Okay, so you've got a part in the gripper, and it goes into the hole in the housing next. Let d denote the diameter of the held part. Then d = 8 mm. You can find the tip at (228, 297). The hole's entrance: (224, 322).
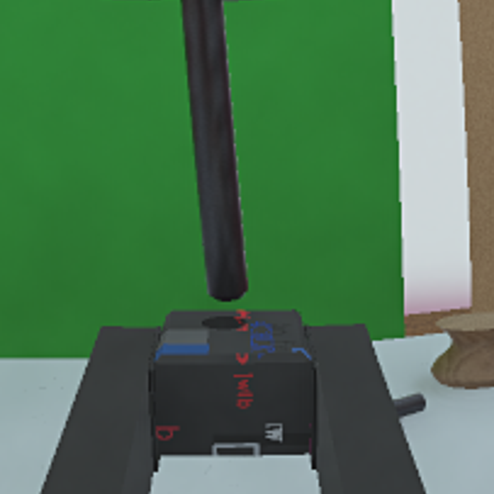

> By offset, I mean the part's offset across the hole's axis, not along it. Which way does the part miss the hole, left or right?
right
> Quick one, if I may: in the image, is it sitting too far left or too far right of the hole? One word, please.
right
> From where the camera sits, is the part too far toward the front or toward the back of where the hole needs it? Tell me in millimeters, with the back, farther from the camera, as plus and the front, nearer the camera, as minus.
+3.3 mm
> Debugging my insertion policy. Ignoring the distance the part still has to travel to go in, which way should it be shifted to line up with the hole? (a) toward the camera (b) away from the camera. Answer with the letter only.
a
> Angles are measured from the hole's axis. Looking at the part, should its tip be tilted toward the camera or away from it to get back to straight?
toward
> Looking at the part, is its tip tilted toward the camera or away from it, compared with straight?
away
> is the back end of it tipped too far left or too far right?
left
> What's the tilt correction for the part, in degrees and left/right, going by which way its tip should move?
4° left
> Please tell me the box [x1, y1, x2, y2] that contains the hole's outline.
[201, 316, 246, 329]
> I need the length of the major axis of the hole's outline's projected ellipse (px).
45 px
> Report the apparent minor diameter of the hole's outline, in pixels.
13 px
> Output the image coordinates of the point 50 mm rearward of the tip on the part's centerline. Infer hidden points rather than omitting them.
(205, 42)
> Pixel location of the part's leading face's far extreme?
(228, 292)
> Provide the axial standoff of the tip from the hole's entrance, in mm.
4.3 mm
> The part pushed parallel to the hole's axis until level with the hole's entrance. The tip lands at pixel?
(229, 317)
